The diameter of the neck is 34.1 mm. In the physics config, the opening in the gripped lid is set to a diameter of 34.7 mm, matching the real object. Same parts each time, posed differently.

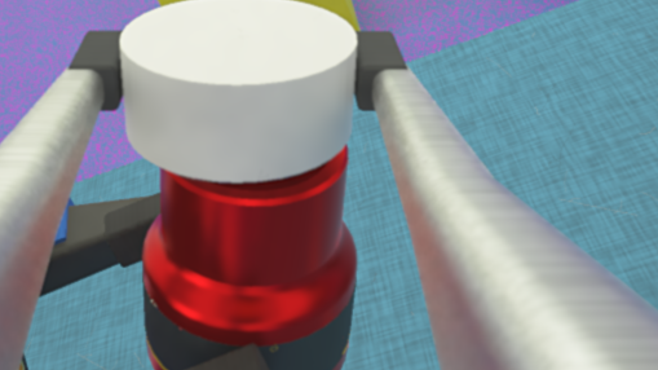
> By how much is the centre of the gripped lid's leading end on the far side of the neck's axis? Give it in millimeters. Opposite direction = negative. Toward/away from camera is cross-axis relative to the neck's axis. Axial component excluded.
-0.4

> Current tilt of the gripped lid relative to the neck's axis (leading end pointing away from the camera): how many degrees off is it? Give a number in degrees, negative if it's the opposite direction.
-4

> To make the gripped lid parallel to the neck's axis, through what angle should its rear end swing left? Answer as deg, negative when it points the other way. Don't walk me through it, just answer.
-2
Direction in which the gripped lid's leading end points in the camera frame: [-0.01, 0.92, 0.39]

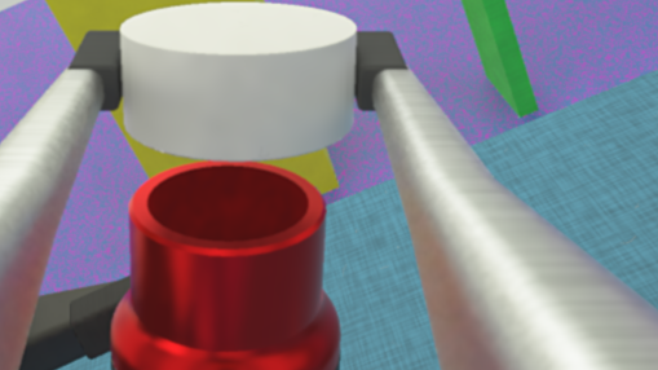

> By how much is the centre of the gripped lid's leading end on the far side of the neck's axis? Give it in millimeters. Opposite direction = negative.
5.3

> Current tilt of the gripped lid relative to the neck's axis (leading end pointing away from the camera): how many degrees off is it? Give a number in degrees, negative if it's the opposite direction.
-3

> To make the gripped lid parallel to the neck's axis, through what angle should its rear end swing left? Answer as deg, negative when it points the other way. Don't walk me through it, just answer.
-1
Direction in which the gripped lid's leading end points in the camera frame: [0.00, 0.97, 0.25]

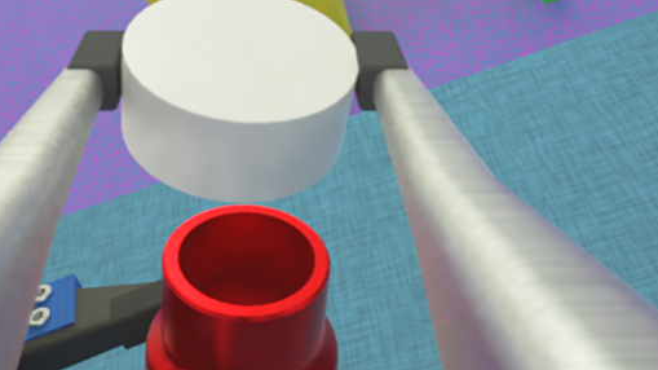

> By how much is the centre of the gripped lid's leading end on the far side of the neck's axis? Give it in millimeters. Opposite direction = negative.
-3.0

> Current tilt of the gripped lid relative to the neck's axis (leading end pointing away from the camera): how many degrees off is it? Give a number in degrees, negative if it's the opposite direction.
7

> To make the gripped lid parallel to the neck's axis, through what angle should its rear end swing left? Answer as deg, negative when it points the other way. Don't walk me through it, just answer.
4
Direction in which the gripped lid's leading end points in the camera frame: [-0.11, 0.83, 0.55]

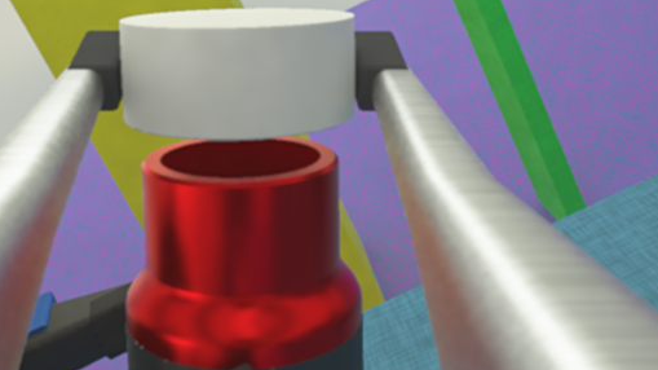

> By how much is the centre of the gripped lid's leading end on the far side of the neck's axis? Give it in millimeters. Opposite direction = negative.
0.1

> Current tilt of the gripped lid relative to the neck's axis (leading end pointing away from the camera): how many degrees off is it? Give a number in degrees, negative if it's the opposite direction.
0

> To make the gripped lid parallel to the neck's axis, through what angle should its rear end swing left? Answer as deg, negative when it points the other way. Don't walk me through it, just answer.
0
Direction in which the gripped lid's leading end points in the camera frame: [0.02, 0.99, 0.12]

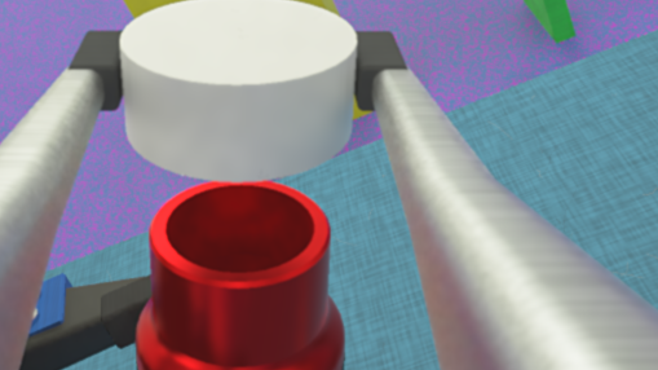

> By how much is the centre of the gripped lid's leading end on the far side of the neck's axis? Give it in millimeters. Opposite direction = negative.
0.0

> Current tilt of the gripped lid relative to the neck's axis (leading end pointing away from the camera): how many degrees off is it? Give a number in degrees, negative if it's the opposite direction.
0

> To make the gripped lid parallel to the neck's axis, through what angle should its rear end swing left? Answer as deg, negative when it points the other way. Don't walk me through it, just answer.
0
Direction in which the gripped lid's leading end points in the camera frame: [-0.01, 0.92, 0.39]

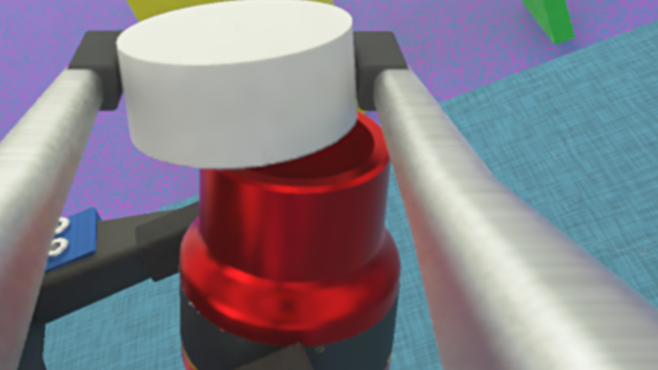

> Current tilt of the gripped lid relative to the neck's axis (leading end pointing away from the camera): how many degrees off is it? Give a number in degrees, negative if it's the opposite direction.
-6

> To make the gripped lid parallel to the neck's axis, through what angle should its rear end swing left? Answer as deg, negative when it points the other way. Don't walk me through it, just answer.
-7
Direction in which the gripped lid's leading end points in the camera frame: [0.09, 0.95, 0.29]

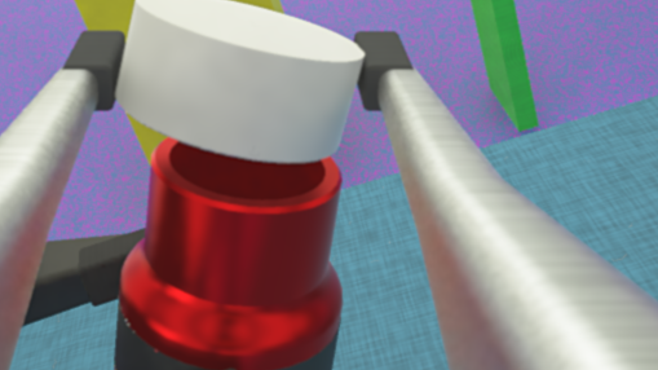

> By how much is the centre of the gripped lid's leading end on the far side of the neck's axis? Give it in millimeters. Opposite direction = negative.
-0.4

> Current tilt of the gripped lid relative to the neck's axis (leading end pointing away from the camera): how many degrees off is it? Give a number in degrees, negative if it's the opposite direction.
-6

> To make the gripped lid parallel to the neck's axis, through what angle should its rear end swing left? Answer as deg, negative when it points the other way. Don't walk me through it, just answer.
7
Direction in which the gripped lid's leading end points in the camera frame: [-0.24, 0.95, 0.20]

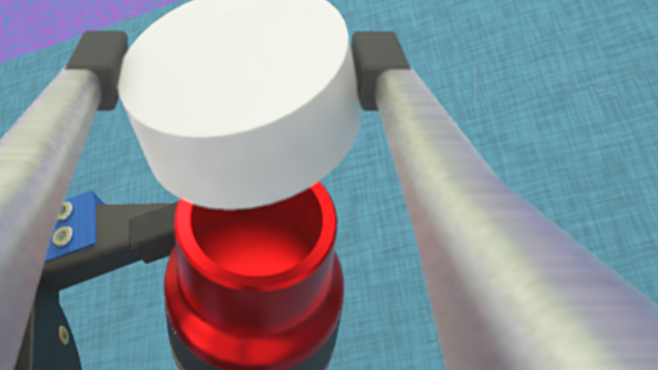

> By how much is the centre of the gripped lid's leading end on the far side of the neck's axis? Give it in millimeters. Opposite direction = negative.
-1.9

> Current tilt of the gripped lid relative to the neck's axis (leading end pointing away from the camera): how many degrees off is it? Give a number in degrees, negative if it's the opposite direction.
-5

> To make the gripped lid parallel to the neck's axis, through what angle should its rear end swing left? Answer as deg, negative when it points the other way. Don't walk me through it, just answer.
-14
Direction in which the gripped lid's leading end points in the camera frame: [0.21, 0.77, 0.60]
